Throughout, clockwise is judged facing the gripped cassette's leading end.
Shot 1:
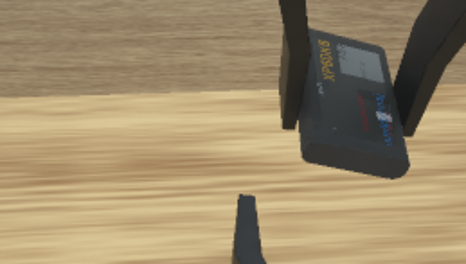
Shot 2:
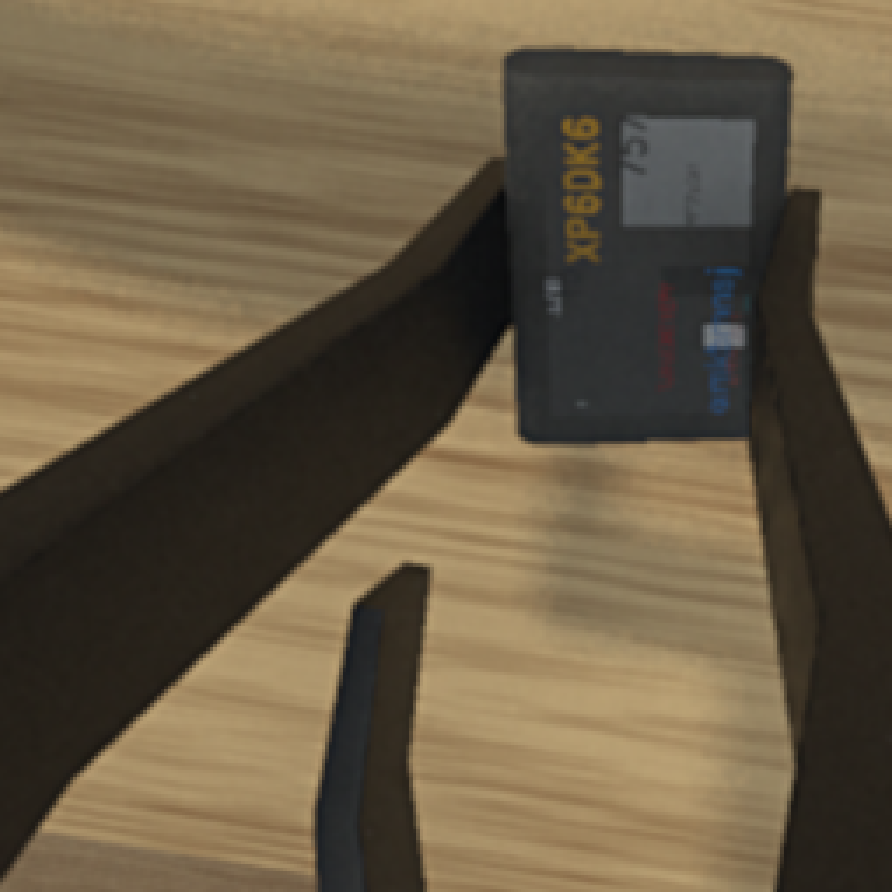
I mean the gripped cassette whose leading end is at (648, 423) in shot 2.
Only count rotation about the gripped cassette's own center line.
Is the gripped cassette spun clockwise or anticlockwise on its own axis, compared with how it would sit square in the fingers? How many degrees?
clockwise, 11.7°
